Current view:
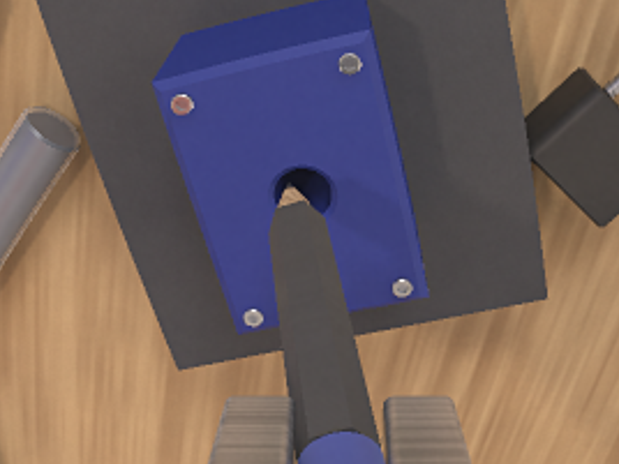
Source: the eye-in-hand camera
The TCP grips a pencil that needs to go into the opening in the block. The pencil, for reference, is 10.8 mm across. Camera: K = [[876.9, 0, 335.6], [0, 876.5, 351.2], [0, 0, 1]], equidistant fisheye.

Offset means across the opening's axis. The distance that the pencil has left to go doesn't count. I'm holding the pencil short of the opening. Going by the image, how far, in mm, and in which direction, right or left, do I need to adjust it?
3 mm, right
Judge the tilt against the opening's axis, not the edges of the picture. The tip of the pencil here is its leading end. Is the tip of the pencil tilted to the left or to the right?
The tip is tilted to the left.
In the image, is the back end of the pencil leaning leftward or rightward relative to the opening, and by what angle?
Rightward, 7°
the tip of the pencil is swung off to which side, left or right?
left
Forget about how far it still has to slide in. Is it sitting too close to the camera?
Yes
